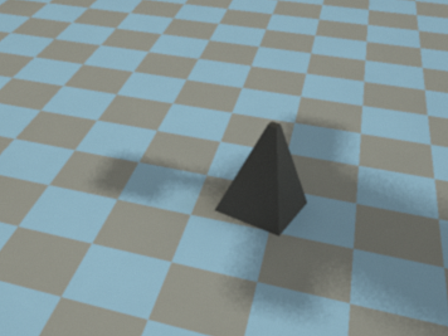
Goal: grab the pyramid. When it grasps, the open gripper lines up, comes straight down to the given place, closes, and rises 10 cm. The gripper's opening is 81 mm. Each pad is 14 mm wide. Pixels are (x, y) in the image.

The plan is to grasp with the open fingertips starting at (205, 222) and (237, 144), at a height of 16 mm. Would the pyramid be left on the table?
Yes.
